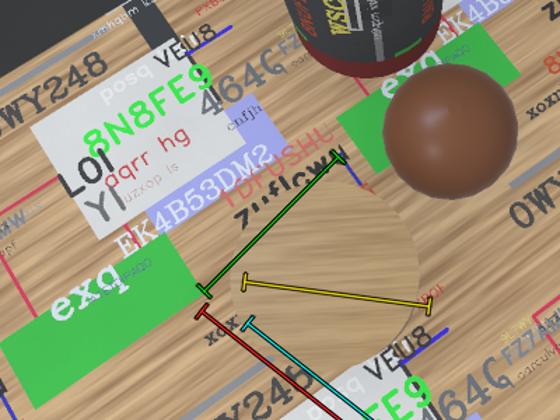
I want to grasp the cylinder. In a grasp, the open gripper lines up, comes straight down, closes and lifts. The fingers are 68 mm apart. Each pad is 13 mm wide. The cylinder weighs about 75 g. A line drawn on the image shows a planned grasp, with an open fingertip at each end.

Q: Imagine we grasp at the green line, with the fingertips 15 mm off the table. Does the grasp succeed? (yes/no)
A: no
